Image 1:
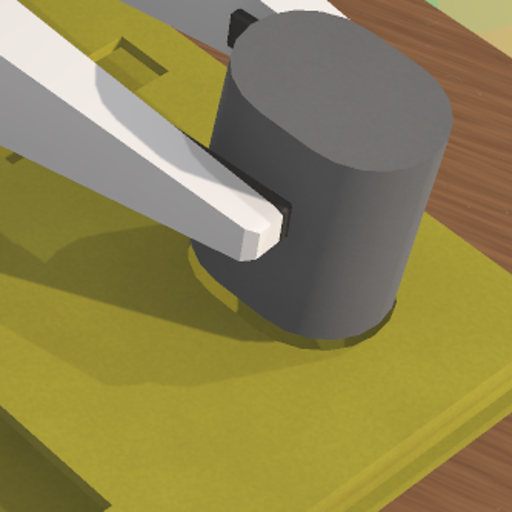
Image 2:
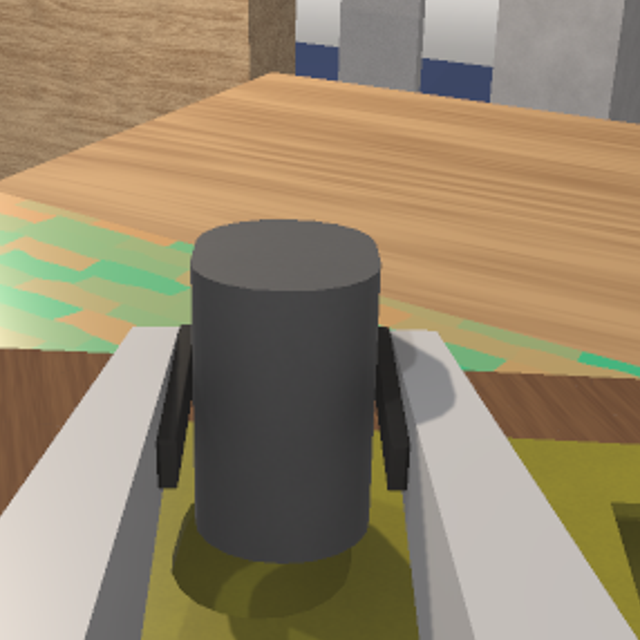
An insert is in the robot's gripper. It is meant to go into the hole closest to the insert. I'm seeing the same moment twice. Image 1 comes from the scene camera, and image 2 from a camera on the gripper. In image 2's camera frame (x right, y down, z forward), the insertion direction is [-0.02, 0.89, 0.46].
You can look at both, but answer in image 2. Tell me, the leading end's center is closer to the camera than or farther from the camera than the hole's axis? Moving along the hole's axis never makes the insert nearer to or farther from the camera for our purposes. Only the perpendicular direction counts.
Farther

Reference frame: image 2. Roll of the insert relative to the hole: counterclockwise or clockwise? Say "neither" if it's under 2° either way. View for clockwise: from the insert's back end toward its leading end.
Counterclockwise

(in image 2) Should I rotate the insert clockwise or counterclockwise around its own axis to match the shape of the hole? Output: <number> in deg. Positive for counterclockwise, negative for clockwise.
-4.6

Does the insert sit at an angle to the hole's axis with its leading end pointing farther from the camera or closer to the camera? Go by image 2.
Closer

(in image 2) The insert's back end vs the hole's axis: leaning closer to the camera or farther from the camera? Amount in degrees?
Farther, 5.2°
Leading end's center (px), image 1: [292, 258]
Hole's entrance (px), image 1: [291, 271]
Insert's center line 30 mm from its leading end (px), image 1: [331, 121]
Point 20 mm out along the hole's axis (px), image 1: [306, 177]
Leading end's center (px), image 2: [282, 502]
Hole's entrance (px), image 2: [264, 542]
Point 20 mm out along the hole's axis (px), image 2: [264, 420]
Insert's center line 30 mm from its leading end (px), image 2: [285, 301]
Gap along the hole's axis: 5.9 mm
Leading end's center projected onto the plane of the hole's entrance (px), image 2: [282, 536]
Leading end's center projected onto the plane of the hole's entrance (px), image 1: [288, 285]

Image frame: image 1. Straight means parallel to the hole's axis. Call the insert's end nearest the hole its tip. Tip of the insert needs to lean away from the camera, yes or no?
No

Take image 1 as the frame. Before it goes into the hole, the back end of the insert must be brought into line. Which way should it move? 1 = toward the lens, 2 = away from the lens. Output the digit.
2
